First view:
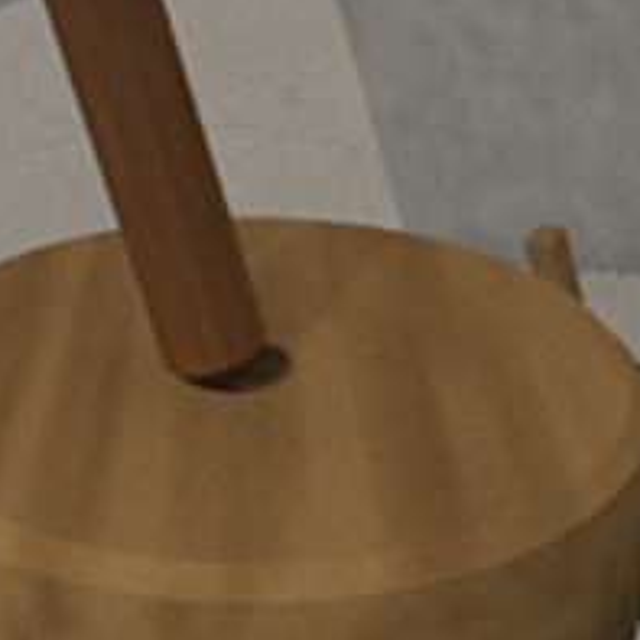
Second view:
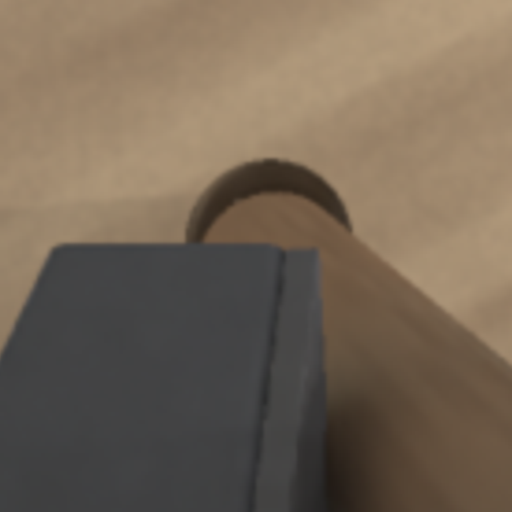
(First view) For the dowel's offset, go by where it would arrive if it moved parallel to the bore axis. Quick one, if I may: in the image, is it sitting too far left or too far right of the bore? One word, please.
left
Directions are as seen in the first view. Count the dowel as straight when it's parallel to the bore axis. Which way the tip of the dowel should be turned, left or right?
It should be turned to the left.
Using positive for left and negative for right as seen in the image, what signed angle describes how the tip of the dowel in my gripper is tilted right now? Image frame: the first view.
-16°
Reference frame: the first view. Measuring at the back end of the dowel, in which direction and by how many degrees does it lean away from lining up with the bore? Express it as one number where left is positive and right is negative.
+16°
